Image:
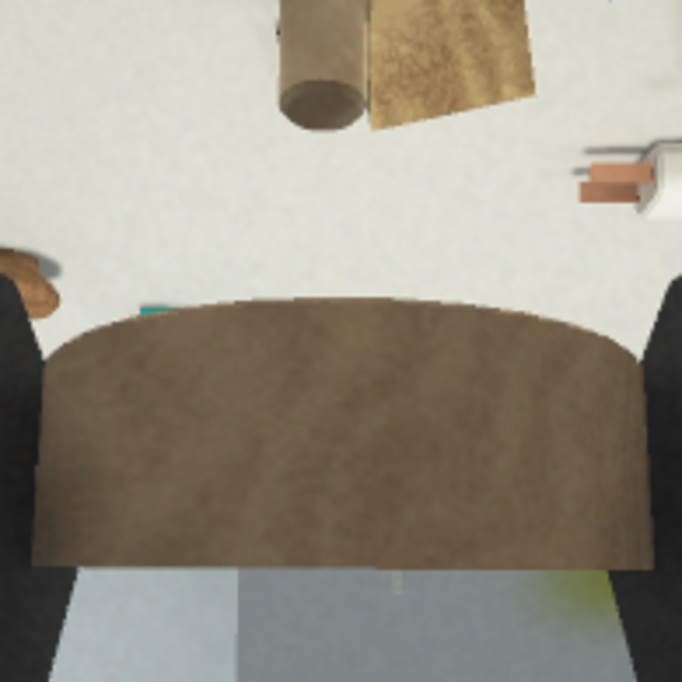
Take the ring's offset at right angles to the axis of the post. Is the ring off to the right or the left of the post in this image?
The right
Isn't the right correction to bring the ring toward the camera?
No
